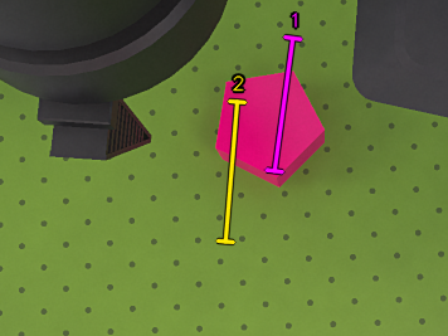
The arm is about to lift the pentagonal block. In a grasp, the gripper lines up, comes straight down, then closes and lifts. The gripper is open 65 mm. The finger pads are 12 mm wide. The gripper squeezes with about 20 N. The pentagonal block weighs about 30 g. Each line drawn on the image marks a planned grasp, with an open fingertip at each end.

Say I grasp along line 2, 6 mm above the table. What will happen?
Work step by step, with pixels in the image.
Open fingertips: (225, 241) and (237, 101)
Way in: a finger hits the pentagonal block at (246, 85).
Answer: A finger hits the pentagonal block on the way in.
